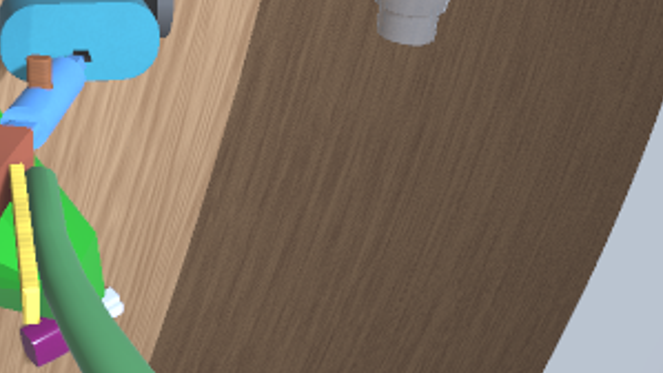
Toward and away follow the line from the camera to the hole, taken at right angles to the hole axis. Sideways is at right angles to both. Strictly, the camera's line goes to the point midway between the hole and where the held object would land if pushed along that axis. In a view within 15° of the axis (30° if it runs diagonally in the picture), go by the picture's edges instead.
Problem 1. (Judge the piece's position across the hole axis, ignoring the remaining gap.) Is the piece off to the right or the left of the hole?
It's off to the left.
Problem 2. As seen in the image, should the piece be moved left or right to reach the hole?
Right
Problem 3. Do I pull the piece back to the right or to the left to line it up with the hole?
right
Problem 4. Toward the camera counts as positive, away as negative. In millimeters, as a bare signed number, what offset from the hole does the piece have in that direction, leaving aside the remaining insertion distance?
0.9
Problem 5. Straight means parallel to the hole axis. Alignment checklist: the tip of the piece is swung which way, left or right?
right
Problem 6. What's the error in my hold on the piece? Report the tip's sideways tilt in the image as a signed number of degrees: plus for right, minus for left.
21°
